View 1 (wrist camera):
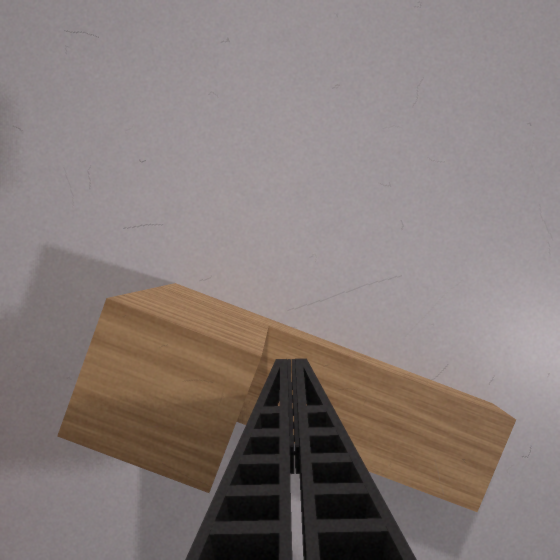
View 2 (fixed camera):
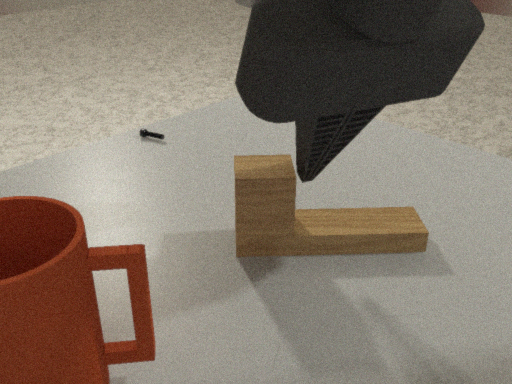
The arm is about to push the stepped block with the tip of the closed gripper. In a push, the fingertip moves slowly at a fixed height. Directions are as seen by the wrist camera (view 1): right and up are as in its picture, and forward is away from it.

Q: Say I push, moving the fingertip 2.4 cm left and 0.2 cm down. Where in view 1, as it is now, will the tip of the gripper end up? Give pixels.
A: (213, 378)

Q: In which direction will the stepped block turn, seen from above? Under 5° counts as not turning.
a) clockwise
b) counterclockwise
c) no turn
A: b

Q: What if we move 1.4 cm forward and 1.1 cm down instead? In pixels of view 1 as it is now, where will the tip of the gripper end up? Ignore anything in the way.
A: (290, 395)

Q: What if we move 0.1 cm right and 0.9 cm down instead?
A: (293, 402)

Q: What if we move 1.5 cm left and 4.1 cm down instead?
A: (244, 506)

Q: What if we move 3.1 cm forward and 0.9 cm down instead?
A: (289, 377)

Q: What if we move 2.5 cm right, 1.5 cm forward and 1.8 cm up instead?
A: (361, 310)
